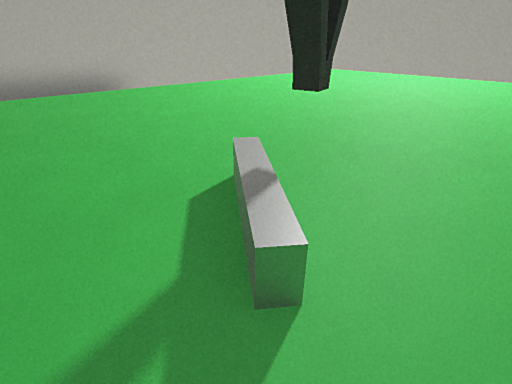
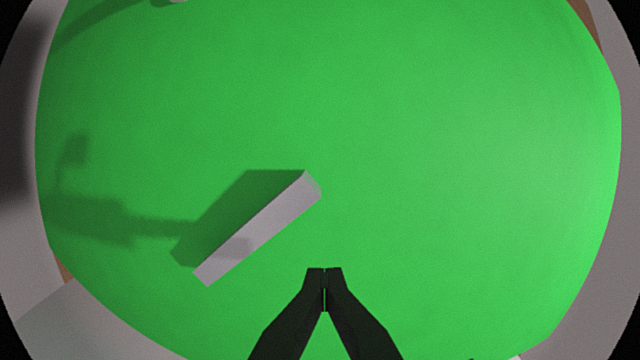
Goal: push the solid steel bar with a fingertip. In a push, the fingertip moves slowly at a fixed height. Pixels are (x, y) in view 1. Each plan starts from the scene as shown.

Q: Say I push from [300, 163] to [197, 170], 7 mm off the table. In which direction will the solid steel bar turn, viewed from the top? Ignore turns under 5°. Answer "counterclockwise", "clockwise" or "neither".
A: counterclockwise

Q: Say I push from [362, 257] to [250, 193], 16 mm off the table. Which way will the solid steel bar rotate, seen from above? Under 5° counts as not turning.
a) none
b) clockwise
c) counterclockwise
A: b

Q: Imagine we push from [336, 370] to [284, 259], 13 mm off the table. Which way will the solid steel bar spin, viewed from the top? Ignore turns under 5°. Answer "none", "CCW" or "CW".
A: none
